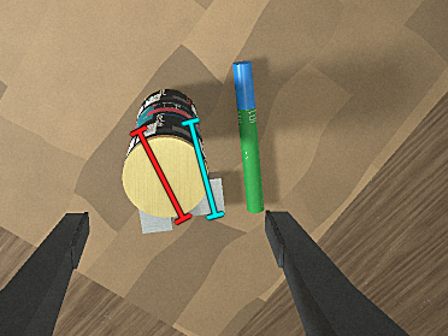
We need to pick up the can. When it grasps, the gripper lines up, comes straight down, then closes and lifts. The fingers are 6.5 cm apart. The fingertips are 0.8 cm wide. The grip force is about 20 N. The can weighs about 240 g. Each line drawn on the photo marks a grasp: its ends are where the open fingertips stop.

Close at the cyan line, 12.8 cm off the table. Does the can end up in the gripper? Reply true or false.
false
